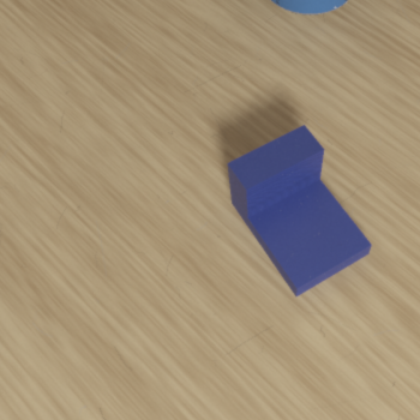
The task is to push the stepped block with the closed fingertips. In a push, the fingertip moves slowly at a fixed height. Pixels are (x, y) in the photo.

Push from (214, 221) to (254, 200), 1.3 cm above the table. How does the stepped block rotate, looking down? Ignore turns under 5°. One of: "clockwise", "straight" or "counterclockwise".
clockwise

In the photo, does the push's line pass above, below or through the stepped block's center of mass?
Above it

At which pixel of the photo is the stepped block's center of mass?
(289, 202)

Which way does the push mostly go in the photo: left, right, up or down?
right
